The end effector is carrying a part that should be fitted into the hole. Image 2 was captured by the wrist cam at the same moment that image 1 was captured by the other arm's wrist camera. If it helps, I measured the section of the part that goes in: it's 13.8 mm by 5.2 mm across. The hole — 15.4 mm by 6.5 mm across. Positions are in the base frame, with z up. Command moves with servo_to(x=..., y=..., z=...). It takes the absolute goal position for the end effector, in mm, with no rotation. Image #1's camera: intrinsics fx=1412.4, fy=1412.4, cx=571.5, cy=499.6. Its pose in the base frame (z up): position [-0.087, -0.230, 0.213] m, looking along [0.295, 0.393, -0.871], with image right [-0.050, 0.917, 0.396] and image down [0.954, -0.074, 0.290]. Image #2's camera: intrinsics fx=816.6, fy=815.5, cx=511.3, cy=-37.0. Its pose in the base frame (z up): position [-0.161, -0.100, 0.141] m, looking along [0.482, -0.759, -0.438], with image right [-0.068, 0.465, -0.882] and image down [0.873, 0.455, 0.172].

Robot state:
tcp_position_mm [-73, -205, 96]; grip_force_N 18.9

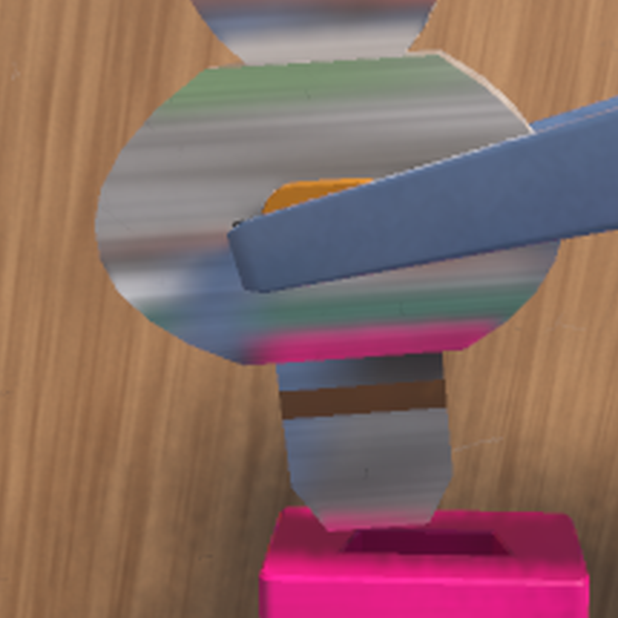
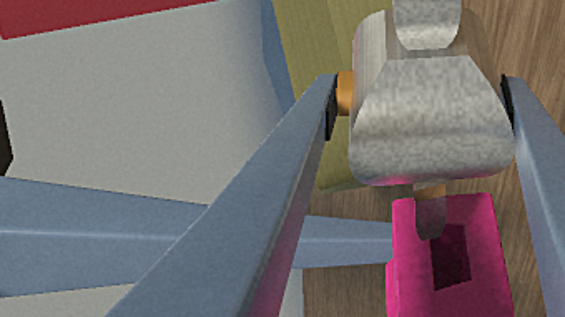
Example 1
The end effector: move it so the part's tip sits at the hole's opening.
servo_to(x=-70, y=-200, z=94)
